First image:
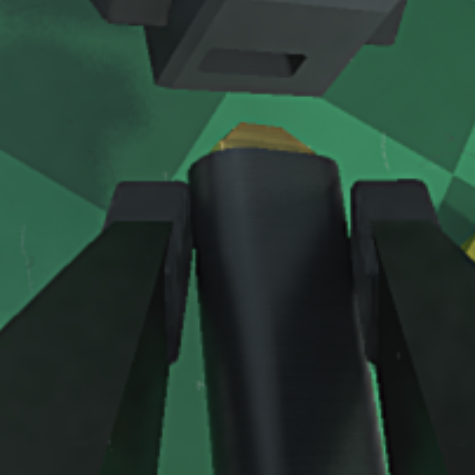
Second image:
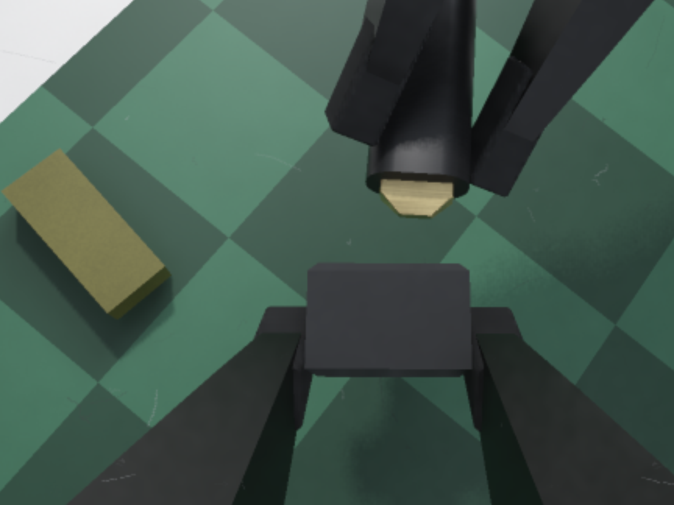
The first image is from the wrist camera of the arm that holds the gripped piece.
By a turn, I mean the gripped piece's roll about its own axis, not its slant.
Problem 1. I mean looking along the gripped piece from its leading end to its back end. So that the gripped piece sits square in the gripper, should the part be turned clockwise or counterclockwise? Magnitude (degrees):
clockwise, 27°
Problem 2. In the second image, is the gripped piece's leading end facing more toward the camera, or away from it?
toward
